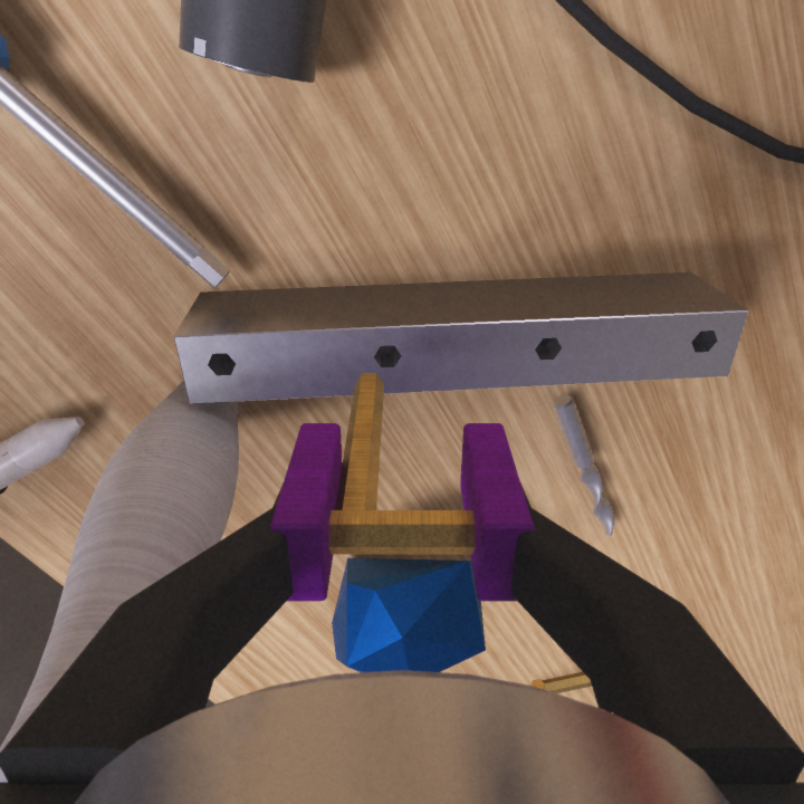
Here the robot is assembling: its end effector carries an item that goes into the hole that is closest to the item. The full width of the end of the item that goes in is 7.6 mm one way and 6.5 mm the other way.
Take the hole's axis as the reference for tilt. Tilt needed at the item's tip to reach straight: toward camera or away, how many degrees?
Toward, 4°
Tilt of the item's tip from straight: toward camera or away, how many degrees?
Away, 4°
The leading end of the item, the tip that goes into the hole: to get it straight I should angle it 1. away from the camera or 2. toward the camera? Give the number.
2
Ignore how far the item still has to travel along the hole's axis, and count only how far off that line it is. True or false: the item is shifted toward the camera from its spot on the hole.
True
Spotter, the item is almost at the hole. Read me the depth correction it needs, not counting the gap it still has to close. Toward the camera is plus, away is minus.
-2.6 mm
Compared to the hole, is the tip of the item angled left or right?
Right.
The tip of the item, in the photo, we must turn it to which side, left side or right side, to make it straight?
left
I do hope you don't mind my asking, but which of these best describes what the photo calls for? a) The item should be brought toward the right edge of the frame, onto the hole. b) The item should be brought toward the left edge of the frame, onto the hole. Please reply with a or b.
a
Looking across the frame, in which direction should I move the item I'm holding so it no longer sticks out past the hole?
To the right.
